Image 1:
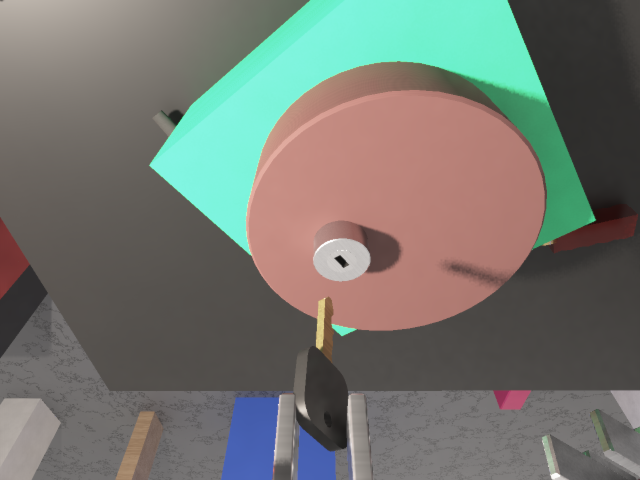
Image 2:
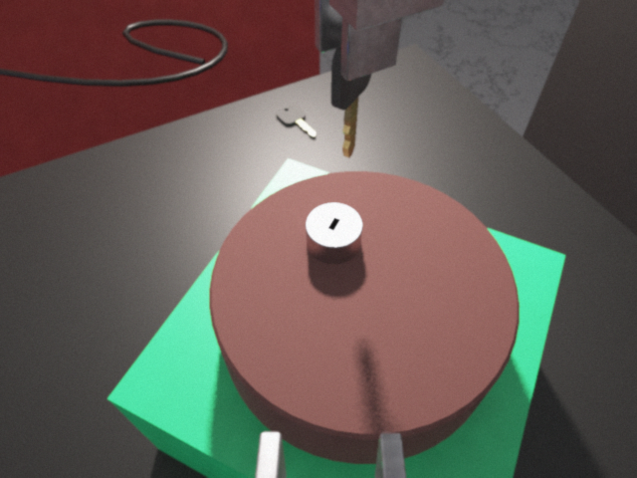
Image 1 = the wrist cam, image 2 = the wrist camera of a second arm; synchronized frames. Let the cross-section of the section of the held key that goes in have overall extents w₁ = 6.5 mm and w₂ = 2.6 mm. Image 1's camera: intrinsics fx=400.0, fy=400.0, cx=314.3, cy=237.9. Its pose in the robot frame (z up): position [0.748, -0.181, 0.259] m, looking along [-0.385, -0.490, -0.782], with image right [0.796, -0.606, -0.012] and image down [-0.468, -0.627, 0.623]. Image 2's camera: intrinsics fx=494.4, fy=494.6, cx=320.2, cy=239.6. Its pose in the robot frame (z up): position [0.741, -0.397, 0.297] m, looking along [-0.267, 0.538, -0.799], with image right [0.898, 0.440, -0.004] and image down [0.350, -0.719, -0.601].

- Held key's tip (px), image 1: (327, 299)
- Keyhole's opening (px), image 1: (341, 261)
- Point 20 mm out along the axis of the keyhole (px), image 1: (343, 296)
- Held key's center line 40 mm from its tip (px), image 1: (322, 405)
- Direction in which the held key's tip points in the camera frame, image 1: [0.05, -0.60, 0.80]
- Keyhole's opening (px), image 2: (334, 224)
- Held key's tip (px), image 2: (347, 155)
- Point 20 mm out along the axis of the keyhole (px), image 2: (335, 192)
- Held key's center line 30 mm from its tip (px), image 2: (352, 88)
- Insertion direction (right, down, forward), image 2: [0.00, 0.60, 0.80]
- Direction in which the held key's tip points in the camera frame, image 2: [-0.01, 0.64, 0.77]
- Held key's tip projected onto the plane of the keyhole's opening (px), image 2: (345, 206)
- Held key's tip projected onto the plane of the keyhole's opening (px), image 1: (326, 245)
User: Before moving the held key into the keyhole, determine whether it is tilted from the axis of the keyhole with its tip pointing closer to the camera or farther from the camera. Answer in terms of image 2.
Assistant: Closer
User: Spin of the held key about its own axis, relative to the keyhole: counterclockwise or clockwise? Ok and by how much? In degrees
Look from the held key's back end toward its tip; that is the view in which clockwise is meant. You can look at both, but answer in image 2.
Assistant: Clockwise, 5.2 degrees
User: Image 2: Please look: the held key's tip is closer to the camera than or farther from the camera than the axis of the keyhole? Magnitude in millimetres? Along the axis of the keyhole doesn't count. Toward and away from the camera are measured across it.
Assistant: Farther, 10.3 mm
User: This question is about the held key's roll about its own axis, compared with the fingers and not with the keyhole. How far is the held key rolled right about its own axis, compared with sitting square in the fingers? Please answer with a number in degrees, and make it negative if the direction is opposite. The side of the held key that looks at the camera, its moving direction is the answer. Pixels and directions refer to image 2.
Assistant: 31.2
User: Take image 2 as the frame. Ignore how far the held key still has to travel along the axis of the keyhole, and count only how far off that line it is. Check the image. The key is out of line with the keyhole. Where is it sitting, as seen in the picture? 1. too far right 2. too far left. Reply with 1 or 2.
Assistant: 1
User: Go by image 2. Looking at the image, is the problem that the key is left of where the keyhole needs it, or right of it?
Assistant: It's right of it.
